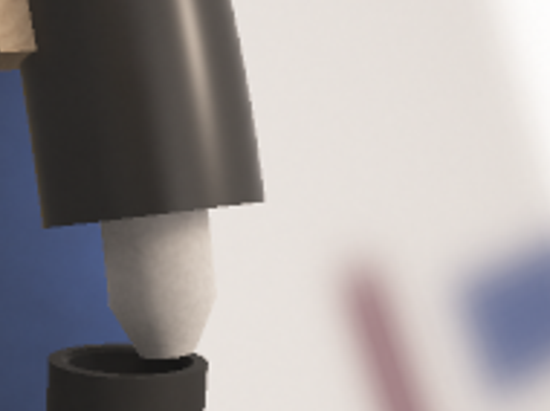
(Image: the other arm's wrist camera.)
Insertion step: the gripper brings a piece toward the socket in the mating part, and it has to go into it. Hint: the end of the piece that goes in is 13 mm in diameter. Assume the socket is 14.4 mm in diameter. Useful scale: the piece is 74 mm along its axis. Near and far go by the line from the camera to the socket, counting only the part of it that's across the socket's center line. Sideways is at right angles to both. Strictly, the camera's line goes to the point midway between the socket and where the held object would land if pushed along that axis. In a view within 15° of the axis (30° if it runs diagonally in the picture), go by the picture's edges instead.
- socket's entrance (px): (128, 359)
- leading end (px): (167, 352)
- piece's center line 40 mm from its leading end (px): (122, 19)
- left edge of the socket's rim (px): (68, 356)
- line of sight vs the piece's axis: 79°
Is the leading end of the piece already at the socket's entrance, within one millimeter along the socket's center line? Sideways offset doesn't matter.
yes
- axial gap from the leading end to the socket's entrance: 0.06 cm
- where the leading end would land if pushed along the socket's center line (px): (167, 357)
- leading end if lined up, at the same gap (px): (128, 354)
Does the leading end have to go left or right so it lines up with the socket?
left
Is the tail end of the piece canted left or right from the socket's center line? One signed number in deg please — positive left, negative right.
7
